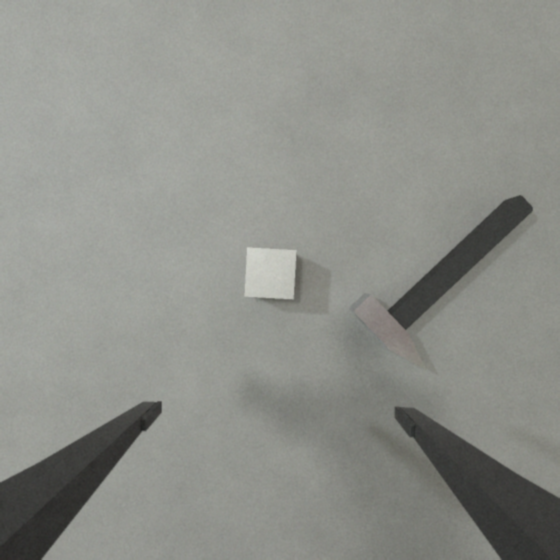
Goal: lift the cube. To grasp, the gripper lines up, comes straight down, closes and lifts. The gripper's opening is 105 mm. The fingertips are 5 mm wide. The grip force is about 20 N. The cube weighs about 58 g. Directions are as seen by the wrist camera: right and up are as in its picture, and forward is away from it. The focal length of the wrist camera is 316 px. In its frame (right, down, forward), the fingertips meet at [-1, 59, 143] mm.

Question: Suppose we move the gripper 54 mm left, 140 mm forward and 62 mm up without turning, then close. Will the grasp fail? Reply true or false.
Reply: true

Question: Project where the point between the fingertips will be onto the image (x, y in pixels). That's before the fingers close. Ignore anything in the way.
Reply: [218, 275]

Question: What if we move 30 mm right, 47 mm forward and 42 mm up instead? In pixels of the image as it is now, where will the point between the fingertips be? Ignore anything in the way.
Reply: [329, 307]

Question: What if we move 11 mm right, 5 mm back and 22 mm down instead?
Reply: [303, 465]

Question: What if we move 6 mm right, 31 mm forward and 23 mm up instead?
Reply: [288, 344]
